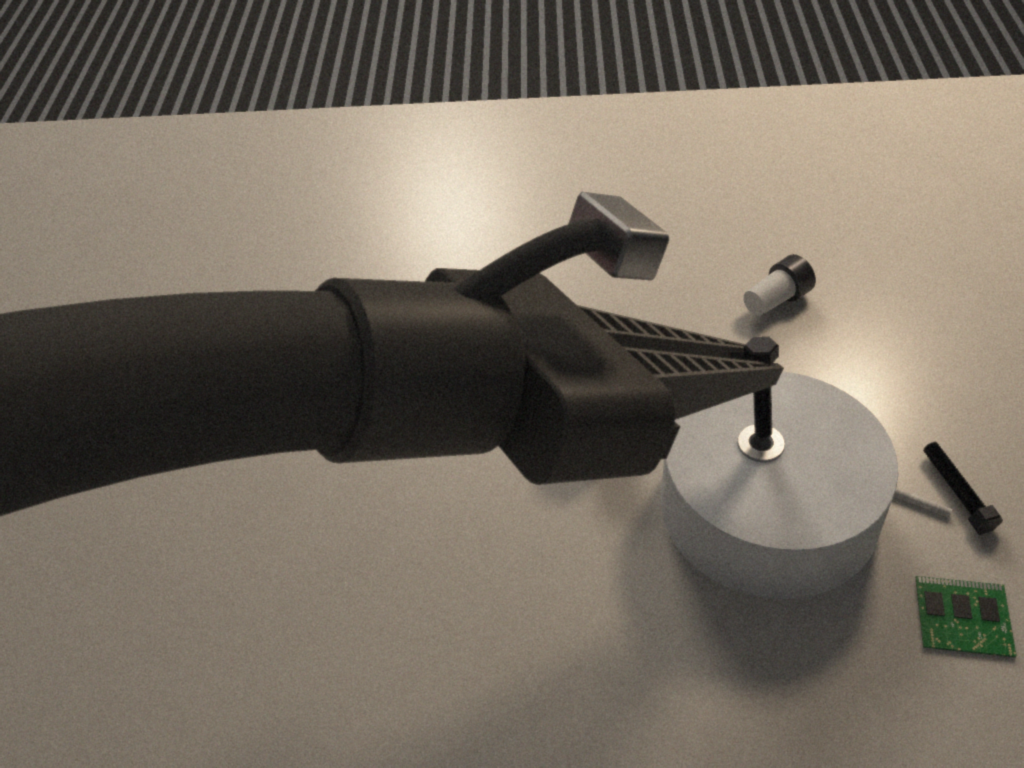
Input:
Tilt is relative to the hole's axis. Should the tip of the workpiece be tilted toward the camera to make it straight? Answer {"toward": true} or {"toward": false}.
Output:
{"toward": false}

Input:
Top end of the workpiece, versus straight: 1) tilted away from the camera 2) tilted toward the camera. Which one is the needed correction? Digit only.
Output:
2

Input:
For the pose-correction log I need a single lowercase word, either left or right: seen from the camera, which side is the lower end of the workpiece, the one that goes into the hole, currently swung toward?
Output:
right

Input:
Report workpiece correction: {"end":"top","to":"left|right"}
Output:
{"end":"top","to":"right"}

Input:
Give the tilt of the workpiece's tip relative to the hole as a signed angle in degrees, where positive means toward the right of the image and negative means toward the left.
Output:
+9°
